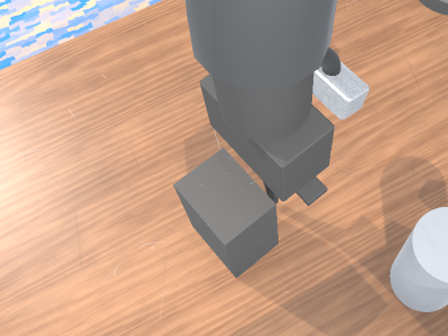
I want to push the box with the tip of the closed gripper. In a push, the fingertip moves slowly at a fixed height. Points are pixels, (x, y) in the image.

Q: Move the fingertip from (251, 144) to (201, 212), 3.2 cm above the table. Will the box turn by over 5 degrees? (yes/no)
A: yes
